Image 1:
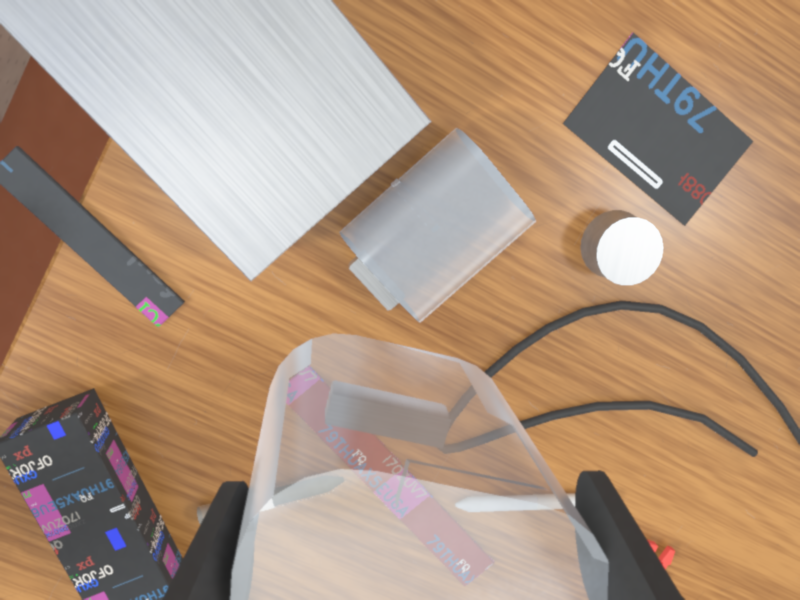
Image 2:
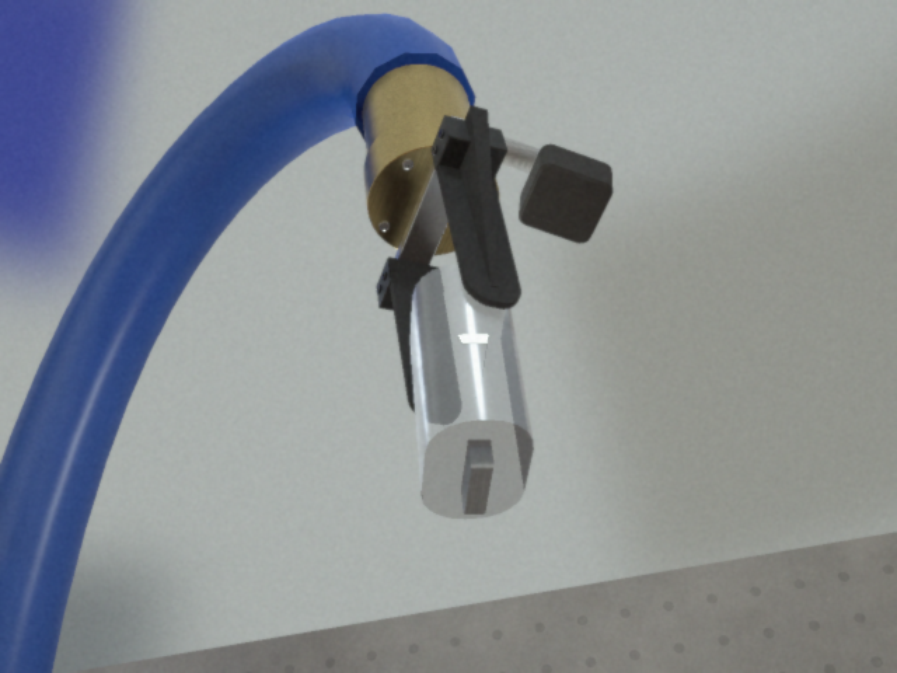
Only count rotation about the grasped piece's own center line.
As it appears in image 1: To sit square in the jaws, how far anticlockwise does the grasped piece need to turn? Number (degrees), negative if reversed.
+17
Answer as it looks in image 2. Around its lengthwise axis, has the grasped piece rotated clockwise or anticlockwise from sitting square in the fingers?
anticlockwise
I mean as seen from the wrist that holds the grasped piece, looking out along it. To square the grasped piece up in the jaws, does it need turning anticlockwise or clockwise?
anticlockwise
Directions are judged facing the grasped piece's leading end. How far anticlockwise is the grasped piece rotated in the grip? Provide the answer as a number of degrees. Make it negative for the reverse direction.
+17
